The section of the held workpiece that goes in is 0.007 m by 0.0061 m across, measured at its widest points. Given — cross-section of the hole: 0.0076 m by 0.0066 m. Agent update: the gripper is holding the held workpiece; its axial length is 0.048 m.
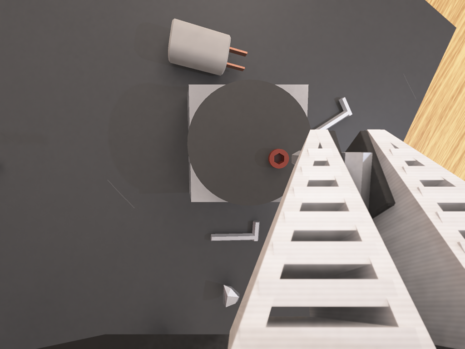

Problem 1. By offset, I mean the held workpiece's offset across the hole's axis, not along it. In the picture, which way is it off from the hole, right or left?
left
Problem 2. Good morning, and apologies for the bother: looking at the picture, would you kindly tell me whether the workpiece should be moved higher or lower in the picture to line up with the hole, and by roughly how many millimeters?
Lower, by 2 mm
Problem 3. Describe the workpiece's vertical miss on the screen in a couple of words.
Too far up
